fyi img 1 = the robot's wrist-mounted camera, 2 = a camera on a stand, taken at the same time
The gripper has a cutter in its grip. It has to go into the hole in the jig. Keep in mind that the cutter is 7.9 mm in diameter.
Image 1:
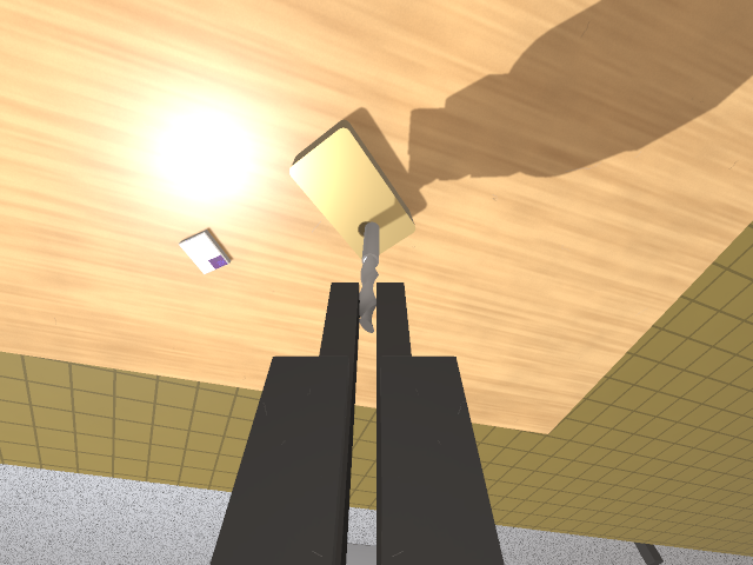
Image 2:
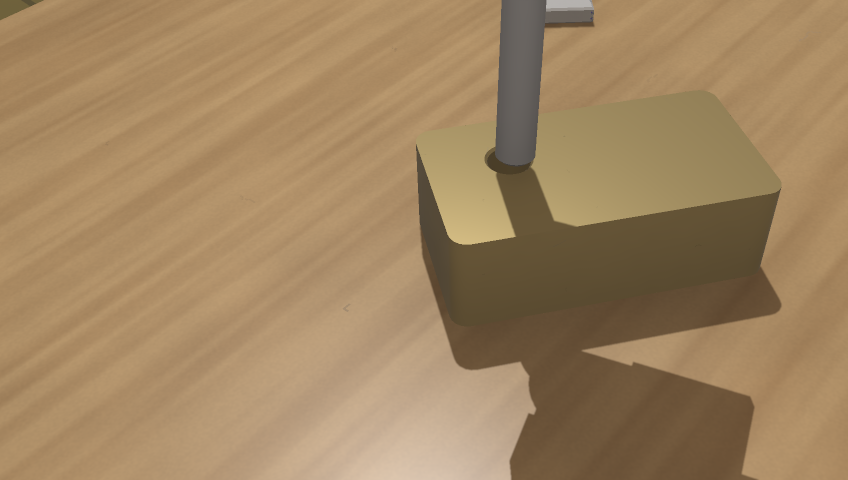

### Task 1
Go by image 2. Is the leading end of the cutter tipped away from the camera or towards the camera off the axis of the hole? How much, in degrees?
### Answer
Towards, 4 degrees
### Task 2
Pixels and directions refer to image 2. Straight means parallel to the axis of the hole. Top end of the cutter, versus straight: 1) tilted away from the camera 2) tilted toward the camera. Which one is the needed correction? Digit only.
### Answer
2
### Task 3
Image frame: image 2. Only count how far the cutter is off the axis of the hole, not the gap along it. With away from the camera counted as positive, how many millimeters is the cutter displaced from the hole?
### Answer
-3.4 mm
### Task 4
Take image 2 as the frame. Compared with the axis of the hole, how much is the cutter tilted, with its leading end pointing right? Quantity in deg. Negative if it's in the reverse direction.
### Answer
-1
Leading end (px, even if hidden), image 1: [372, 228]
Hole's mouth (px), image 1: [366, 229]
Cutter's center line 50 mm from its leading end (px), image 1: [369, 280]
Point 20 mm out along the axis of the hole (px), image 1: [368, 246]
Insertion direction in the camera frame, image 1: [-0.06, -0.55, 0.83]
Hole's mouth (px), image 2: [509, 159]
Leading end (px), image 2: [515, 157]
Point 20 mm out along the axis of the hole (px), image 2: [511, 74]
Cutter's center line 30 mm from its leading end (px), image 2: [523, 15]
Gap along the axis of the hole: 3.1 mm
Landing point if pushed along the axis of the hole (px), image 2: [514, 169]
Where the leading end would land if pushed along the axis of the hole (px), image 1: [371, 225]
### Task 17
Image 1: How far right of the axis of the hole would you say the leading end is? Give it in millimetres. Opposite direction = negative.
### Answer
3.1
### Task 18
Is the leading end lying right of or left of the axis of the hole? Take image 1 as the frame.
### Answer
Right
